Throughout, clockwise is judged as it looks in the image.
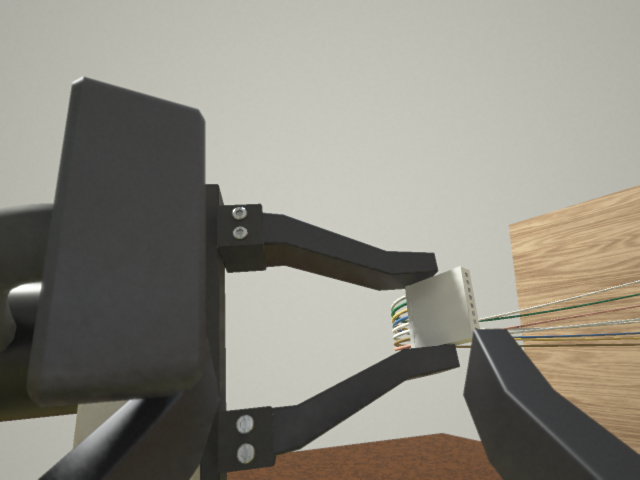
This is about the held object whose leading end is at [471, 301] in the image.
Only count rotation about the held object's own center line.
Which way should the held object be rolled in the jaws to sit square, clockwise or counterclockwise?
counterclockwise
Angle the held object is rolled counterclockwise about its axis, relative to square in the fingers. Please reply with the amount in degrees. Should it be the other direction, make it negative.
-6.6
